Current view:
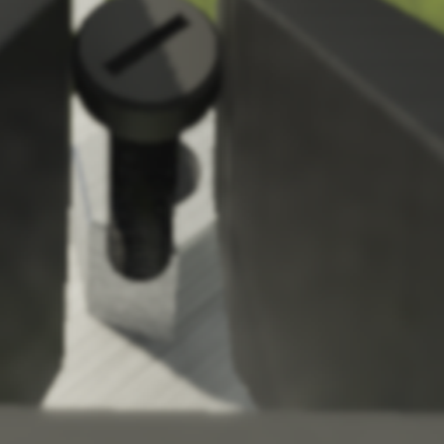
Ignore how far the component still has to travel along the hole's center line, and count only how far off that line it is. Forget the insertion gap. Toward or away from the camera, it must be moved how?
Away from the camera
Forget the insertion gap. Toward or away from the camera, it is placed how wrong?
Too much toward the camera
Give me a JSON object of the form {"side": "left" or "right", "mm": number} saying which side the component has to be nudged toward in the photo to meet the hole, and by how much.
{"side": "right", "mm": 1.2}
